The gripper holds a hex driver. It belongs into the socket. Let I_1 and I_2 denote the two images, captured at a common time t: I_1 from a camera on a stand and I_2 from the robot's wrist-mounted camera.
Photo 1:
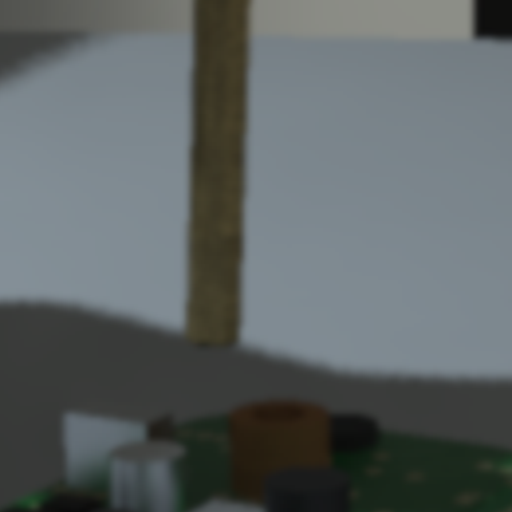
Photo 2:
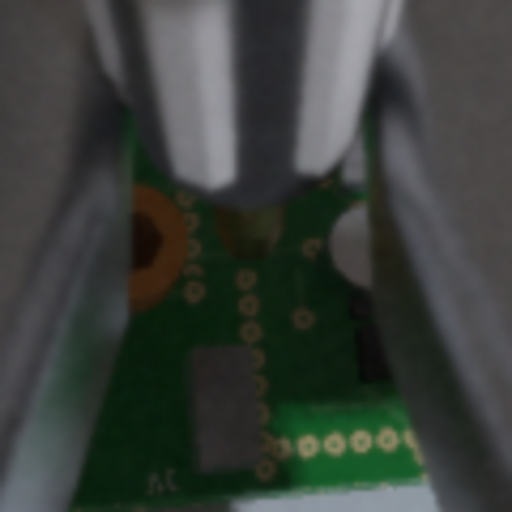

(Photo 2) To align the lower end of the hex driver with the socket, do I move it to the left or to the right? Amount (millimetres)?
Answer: 8.6 mm left
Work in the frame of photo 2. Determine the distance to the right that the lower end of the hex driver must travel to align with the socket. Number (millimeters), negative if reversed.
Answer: -8.6
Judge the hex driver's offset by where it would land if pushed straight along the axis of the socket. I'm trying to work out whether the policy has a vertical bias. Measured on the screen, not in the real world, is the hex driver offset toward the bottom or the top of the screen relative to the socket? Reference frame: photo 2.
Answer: Bottom
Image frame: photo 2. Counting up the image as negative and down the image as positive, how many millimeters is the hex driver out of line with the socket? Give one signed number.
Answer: +0.9 mm
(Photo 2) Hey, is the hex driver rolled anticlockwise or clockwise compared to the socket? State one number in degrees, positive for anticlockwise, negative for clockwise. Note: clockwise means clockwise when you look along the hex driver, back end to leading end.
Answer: -5
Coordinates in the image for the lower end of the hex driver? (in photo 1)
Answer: [212, 343]
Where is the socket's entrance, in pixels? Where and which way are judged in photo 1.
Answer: [278, 413]
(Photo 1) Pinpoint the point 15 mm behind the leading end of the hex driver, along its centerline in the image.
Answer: [217, 176]
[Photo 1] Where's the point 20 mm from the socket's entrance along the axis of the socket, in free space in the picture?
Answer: [273, 203]
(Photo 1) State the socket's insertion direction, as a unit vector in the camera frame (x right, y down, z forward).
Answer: [0.02, 0.95, 0.31]
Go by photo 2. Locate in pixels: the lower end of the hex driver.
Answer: [249, 231]
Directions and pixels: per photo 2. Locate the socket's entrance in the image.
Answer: [130, 240]
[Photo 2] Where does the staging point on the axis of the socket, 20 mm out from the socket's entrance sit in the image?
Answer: [145, 183]
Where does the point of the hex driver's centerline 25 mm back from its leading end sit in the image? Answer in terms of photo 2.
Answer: [248, 154]
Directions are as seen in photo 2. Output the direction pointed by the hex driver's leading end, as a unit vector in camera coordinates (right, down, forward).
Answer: [0.02, 0.32, 0.95]
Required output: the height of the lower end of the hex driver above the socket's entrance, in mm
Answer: 8.6
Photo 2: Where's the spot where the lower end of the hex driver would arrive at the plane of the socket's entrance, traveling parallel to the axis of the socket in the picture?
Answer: [237, 253]
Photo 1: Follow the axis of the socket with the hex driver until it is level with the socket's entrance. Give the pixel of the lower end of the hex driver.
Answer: [215, 434]
